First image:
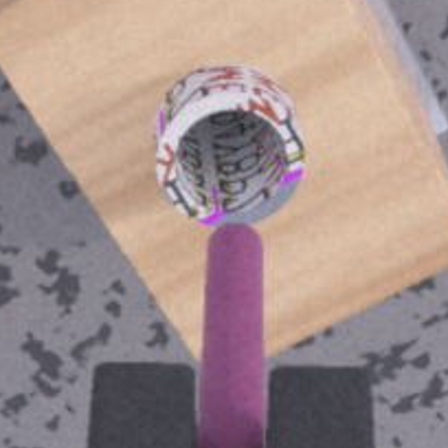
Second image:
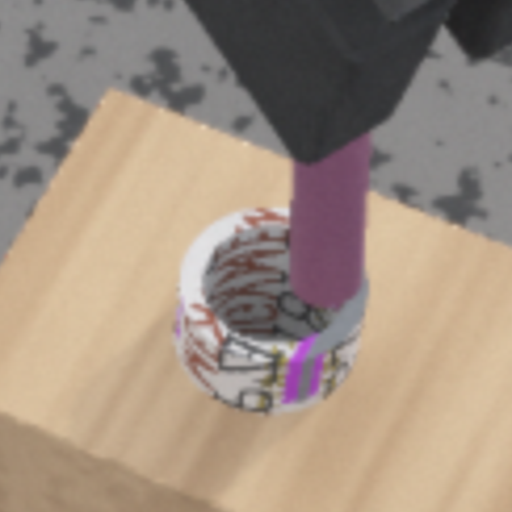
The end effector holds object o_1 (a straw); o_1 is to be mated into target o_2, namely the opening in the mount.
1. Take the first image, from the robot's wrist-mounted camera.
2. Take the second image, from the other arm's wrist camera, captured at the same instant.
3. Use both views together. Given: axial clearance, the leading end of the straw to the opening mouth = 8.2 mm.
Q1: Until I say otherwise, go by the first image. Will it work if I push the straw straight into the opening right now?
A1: No. Swing the straw's tail end 4° right and 2° to the far side, pivoting on its tip. Shift the straw 6.0 mm to the near side. Then push it straight in.
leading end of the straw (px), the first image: (234, 248)
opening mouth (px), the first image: (230, 161)
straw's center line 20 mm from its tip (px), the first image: (232, 342)
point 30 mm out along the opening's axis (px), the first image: (253, 302)
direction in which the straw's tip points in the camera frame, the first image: [0.03, -0.54, 0.84]
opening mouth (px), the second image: (274, 284)
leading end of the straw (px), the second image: (326, 276)
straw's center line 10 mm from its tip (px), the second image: (329, 204)
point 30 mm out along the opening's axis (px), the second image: (309, 50)
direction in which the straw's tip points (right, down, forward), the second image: [0.09, 0.38, 0.92]
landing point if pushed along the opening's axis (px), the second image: (316, 333)
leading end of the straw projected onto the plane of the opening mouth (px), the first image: (229, 212)
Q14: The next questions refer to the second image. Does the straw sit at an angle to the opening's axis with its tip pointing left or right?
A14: right
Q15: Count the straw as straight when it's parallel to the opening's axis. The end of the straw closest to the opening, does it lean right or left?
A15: It leans right.
